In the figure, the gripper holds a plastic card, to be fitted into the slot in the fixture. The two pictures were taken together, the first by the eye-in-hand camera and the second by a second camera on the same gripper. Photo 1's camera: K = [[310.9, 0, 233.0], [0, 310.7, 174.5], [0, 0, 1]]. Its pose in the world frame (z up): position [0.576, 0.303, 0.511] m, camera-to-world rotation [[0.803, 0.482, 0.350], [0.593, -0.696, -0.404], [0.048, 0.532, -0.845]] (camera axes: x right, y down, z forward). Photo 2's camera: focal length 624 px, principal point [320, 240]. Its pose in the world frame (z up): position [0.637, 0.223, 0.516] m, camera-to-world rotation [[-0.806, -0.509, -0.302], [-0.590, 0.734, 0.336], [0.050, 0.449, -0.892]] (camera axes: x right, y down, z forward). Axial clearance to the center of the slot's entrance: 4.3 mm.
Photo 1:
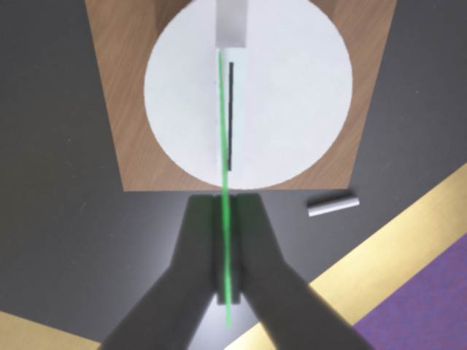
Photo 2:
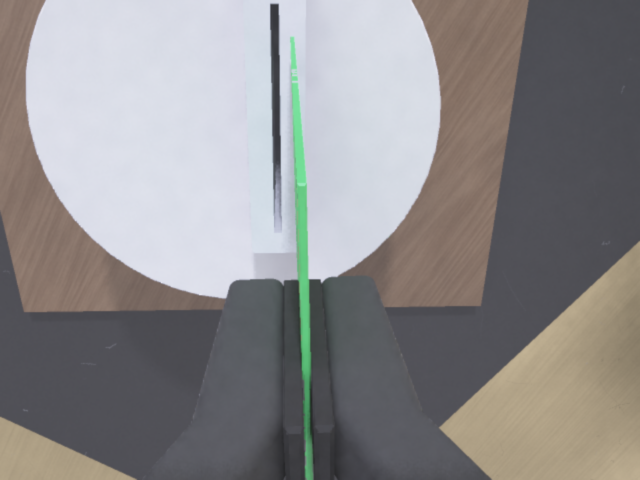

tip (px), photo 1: [221, 114]
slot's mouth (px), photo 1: [230, 122]
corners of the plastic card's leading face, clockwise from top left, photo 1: [218, 55], [220, 55], [223, 163], [221, 163]
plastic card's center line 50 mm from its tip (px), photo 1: [223, 171]
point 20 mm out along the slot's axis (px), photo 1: [232, 140]
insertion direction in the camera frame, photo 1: [-0.05, -0.53, 0.85]
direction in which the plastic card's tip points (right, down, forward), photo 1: [-0.05, -0.53, 0.85]
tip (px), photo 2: [295, 156]
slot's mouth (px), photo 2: [276, 127]
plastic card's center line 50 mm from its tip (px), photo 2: [300, 257]
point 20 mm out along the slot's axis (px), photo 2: [275, 155]
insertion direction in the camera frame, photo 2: [-0.05, -0.45, 0.89]
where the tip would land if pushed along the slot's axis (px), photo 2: [295, 150]
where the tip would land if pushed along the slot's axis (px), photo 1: [221, 111]

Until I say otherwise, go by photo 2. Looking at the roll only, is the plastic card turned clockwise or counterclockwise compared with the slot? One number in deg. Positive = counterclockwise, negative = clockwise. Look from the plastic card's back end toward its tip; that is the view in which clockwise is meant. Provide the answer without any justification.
1.5

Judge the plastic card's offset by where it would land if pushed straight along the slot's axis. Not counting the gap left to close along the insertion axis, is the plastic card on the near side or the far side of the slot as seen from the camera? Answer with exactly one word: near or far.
far

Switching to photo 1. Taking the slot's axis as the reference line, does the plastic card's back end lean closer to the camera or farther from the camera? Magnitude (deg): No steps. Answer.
0.0 deg
